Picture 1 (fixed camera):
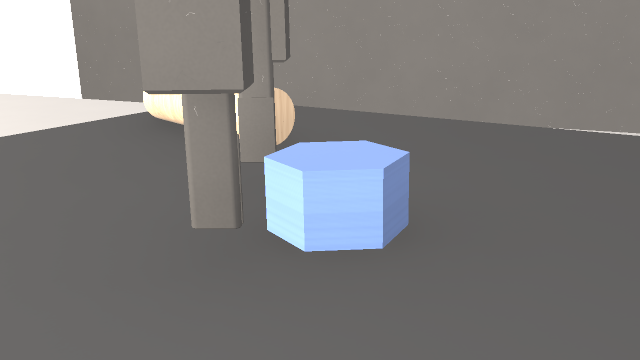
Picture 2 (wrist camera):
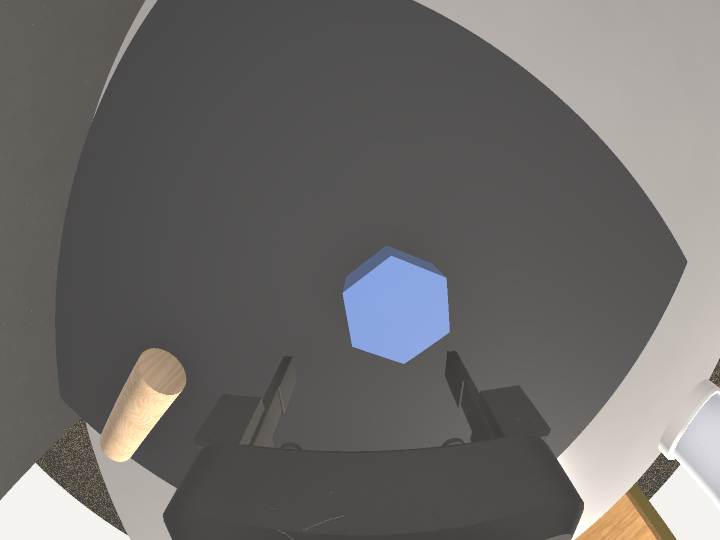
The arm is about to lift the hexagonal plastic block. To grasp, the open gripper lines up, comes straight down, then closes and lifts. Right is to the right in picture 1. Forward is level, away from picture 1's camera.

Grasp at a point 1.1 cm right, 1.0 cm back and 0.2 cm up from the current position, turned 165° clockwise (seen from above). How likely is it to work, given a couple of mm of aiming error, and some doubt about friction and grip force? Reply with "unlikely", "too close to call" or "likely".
too close to call
